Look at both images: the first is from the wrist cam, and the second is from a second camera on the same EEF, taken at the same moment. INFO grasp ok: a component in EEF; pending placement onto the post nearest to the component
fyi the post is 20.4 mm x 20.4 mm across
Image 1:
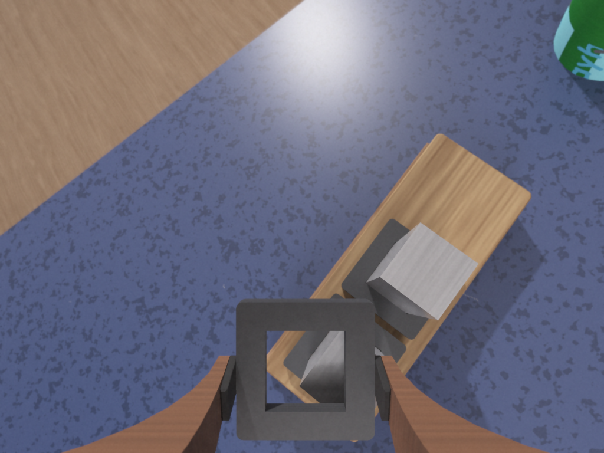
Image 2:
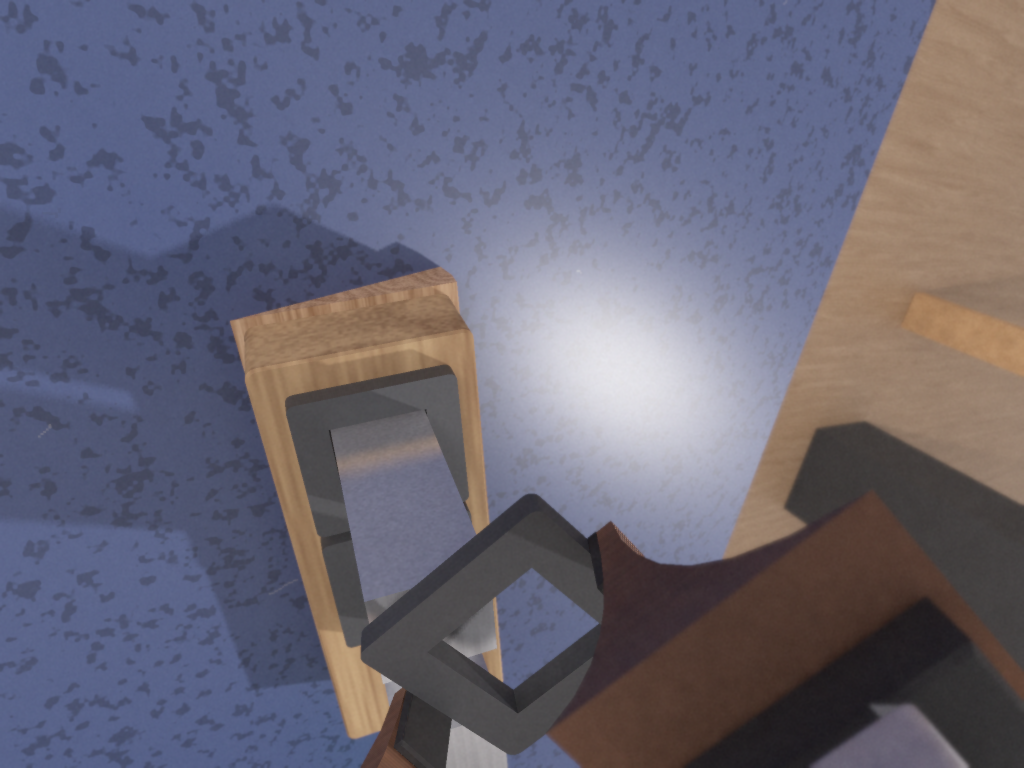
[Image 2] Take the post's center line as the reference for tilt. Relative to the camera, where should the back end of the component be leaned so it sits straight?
Away from the camera

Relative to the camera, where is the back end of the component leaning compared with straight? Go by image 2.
Toward the camera

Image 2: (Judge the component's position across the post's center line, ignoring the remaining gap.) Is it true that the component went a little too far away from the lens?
No

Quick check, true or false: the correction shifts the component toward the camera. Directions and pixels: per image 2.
False

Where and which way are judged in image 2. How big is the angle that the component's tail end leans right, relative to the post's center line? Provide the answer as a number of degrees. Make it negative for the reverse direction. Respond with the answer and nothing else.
-8.1

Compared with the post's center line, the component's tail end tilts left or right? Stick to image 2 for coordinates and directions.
left

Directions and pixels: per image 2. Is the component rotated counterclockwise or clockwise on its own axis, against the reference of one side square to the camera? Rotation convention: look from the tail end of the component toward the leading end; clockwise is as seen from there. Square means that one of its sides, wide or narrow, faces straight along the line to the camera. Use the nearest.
counterclockwise
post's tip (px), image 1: (349, 379)
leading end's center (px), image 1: (305, 364)
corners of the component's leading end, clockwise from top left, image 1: (238, 298), (372, 298), (371, 430), (239, 430)
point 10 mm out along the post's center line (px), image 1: (350, 387)
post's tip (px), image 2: (435, 626)
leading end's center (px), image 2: (519, 622)
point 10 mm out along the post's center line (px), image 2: (449, 675)
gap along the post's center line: 6.8 mm
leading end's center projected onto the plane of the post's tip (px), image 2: (506, 591)
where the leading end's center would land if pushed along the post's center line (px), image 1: (306, 361)

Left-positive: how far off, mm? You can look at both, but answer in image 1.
12.1 mm

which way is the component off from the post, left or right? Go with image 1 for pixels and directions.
left

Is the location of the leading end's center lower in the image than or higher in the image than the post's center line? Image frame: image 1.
higher

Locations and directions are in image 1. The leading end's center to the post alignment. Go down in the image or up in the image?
down
